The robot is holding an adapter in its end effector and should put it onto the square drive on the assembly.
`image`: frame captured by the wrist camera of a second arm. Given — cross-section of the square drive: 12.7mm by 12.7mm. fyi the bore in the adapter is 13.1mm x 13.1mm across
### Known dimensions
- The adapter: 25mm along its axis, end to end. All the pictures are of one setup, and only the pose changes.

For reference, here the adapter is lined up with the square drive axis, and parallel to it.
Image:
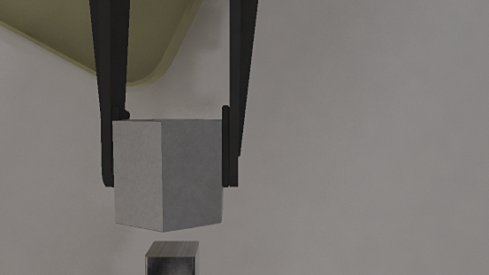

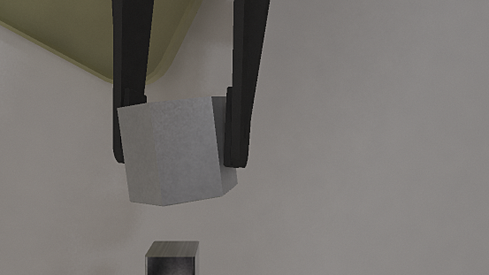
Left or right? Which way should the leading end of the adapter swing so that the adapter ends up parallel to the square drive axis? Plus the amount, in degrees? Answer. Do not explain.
Left, 6.4°

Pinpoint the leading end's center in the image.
(185, 193)

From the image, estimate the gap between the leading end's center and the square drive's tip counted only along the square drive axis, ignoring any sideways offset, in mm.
13.6 mm

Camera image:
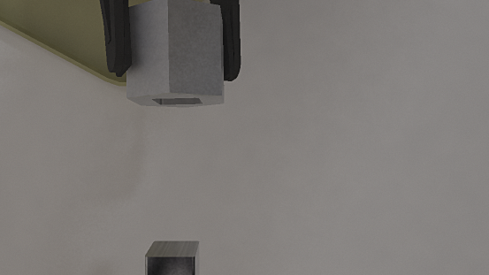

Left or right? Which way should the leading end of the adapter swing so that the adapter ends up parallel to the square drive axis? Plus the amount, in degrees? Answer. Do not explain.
Left, 0.2°

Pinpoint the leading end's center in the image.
(178, 101)

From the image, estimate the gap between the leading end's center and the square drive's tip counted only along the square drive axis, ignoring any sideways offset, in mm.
38.8 mm

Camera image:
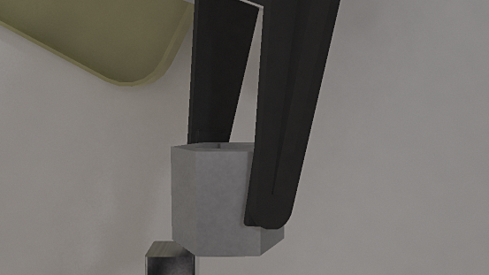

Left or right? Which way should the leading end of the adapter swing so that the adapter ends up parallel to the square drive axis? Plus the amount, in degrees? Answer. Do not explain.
0.0°

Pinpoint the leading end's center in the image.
(228, 239)

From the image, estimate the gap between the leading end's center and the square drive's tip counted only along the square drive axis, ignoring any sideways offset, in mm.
1.9 mm

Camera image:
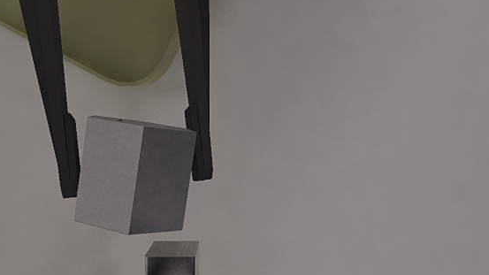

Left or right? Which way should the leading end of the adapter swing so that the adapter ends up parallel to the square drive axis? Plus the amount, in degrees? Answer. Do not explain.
Right, 8.9°

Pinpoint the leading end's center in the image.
(130, 218)

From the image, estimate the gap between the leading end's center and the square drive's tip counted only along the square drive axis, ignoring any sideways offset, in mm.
8.2 mm

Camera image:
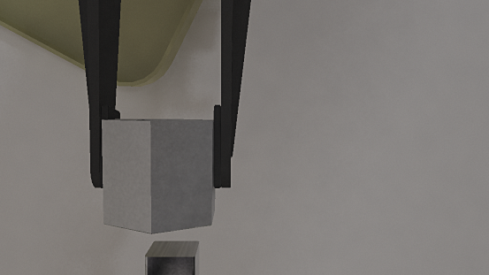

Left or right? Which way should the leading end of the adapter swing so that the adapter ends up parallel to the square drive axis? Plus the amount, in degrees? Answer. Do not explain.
Right, 0.7°

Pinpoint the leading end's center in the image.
(163, 217)

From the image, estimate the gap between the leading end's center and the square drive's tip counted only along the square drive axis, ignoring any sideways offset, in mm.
8.9 mm

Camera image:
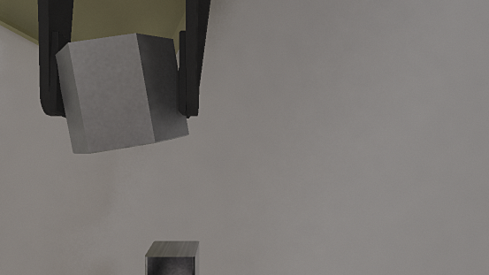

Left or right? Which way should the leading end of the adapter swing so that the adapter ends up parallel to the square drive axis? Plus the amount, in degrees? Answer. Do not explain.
Left, 8.7°

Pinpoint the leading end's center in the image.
(131, 144)

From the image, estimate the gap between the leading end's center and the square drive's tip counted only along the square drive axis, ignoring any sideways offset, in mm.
27.5 mm
